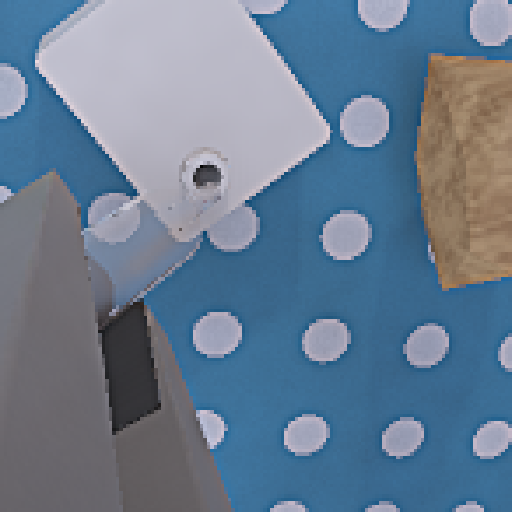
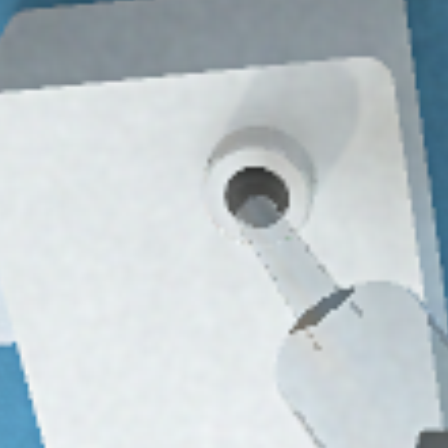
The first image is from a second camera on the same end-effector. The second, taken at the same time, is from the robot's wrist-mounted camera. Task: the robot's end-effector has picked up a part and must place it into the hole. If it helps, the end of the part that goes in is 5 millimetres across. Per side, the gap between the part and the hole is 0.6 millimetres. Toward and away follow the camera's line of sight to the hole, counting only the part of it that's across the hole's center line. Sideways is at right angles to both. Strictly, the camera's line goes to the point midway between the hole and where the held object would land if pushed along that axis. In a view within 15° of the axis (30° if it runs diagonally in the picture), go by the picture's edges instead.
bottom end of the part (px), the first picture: [212, 192]
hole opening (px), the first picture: [207, 177]
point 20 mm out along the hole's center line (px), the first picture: [221, 207]
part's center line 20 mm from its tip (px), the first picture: [168, 224]
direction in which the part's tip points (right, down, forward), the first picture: [0.53, -0.37, 0.76]
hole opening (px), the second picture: [256, 197]
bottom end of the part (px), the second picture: [254, 214]
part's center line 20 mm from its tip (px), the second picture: [349, 346]
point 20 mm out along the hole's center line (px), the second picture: [234, 290]
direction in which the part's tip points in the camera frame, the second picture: [-0.49, -0.69, 0.54]
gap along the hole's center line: 6 mm
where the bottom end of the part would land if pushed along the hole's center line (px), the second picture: [261, 186]
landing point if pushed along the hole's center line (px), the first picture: [207, 183]
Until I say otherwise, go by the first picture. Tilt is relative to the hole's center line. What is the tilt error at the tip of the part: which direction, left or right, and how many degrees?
Right, 30°
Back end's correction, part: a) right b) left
a
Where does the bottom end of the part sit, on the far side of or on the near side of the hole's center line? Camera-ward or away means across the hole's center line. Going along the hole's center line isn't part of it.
far side
